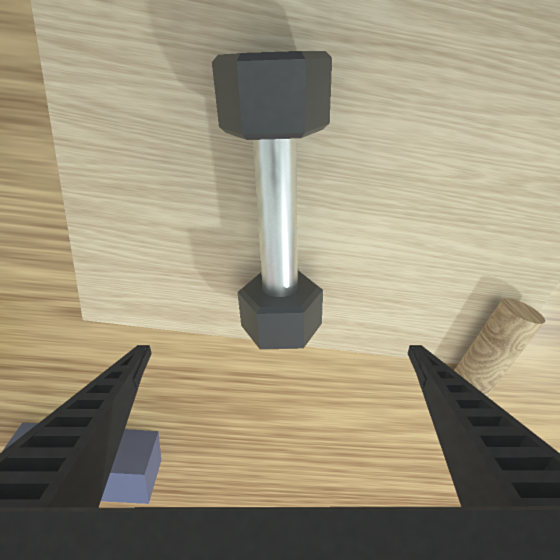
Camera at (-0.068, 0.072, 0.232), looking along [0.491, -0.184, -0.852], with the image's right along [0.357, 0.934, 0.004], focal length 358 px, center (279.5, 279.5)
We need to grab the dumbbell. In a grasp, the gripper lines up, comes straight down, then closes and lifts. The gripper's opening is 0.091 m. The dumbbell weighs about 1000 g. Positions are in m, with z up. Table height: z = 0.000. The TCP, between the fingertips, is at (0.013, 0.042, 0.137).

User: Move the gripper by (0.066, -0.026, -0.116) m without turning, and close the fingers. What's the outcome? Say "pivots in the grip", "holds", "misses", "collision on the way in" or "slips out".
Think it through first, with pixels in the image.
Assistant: Open fingertips: (215, 312) and (339, 312)
Their height above the table: 0.021 m
Way in: clear.
The fingers overlap it by 0.030 m from their tips.
Width at the pads: 0.059 m
Once gripped, the pads press on it head-on.
Weight: about 1000 g
Center of mass: (277, 218), 0.075 m horizontally from the middle of where it's gripped
That's more twist than the pads can resist.
Answer: pivots in the grip

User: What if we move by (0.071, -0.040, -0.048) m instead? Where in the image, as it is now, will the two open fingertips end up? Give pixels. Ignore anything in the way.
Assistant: (181, 395) and (337, 395)
